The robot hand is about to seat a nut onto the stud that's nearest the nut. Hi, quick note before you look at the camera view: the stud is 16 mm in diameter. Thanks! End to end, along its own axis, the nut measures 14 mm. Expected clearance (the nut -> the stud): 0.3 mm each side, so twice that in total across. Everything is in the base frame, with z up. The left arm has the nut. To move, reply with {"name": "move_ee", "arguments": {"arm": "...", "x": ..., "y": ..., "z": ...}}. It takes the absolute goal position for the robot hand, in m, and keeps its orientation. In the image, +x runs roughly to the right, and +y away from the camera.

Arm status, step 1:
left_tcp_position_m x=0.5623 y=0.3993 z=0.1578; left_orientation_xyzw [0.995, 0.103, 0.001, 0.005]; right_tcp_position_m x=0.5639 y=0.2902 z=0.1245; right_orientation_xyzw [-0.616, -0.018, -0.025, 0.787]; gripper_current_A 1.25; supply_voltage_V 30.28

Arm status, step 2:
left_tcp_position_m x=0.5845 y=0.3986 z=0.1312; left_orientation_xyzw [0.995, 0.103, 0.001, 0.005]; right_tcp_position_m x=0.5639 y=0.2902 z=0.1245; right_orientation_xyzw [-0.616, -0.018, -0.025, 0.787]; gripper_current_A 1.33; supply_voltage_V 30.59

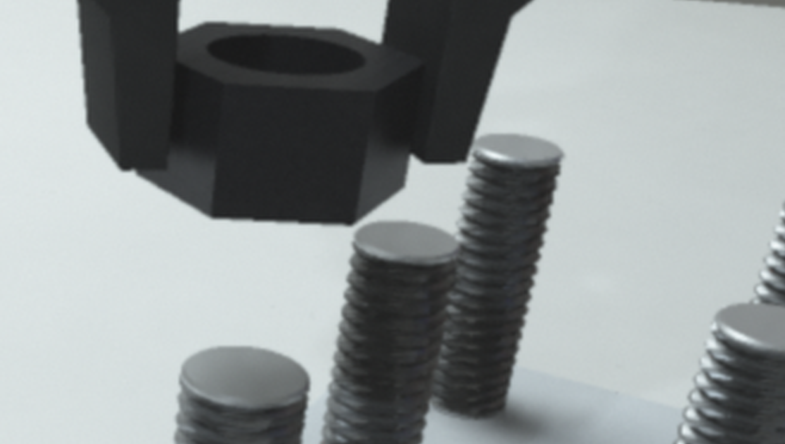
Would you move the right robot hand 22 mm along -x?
{"name": "move_ee", "arguments": {"arm": "right", "x": 0.5419, "y": 0.2902, "z": 0.1245}}
